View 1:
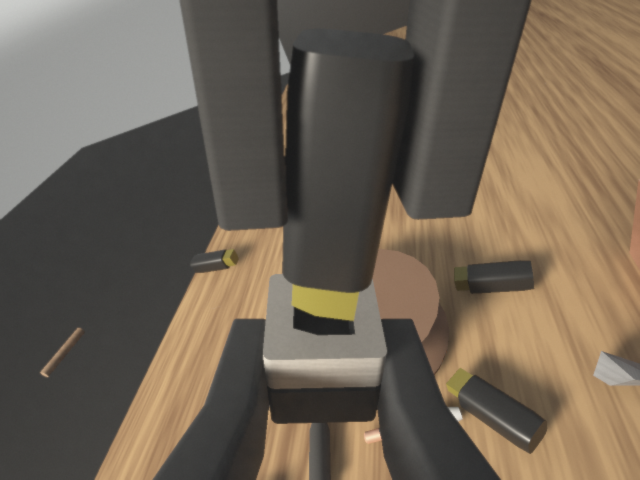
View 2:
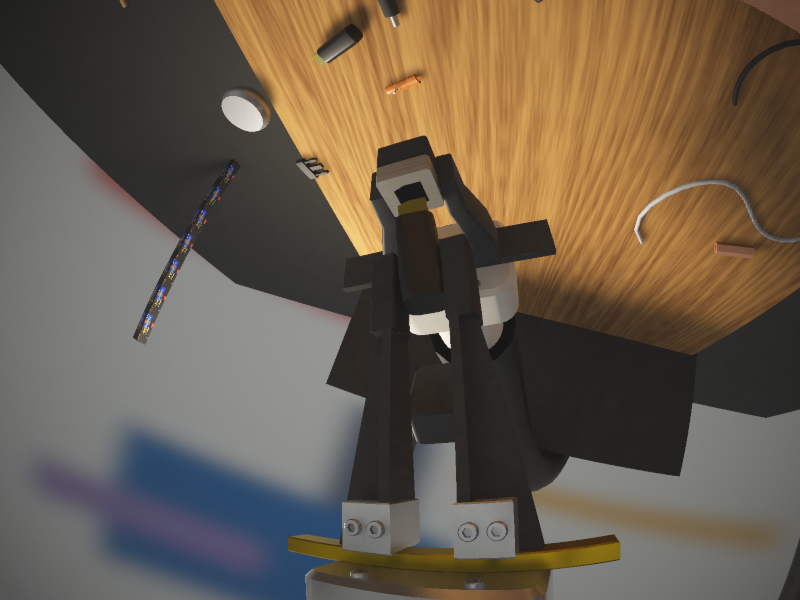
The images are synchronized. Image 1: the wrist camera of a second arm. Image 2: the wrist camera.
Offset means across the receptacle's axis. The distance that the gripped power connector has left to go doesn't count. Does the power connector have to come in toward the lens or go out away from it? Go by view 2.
in
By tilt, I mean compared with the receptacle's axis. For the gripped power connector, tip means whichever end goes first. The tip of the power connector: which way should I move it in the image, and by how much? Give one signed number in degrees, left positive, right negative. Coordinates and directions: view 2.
-4°
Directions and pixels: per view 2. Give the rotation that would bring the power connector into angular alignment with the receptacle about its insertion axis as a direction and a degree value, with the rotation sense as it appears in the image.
anticlockwise 8 deg
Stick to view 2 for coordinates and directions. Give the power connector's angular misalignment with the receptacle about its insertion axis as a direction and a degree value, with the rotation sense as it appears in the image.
clockwise 8 deg
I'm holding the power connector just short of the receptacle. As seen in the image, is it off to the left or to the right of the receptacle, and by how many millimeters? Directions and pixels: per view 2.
To the right, 0.8 mm
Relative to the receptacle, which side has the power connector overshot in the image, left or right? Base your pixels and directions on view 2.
Right
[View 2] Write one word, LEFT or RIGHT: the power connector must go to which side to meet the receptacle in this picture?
LEFT
